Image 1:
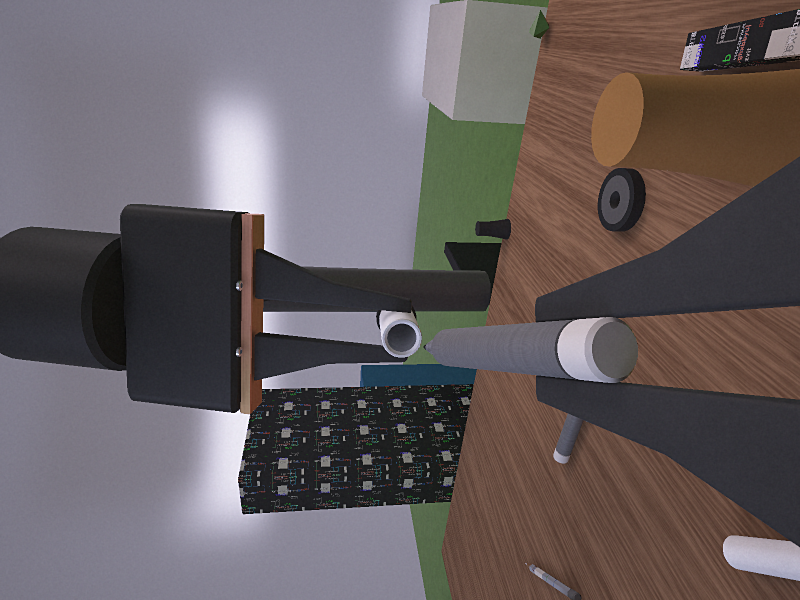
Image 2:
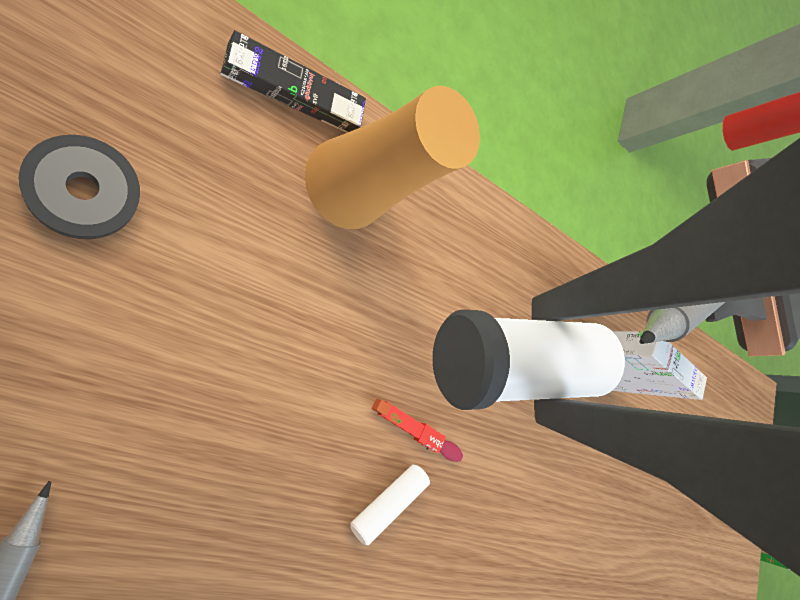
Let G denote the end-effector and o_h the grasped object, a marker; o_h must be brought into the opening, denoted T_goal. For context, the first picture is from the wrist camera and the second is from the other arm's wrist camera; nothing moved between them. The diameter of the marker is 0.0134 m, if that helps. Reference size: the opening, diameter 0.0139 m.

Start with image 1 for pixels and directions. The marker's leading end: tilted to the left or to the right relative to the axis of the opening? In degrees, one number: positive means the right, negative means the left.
-18.6

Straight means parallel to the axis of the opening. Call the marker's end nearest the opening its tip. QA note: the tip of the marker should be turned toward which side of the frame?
Right

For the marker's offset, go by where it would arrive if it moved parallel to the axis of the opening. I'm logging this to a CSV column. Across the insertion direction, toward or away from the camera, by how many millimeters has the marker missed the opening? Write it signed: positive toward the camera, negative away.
2

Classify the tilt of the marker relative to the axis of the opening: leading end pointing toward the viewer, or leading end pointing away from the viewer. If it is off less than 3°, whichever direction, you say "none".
away

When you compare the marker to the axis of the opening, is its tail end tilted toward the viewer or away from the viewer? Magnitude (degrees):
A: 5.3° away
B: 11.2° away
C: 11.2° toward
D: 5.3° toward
C

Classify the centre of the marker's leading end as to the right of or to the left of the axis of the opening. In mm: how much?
right, 8 mm

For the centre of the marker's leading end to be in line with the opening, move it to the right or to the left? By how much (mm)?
left, 8 mm
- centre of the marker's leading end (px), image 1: (424, 347)
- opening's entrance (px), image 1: (402, 338)
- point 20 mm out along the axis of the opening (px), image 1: (405, 351)
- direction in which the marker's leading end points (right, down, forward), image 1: [-0.31, 0.08, 0.95]
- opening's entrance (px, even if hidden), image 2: (593, 359)
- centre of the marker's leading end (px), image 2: (641, 341)
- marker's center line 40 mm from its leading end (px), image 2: (682, 312)
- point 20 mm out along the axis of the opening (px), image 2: (641, 359)
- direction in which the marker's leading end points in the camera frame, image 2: [-0.71, 0.22, -0.67]
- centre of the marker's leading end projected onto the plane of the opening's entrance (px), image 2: (572, 339)
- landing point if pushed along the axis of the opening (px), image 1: (416, 328)
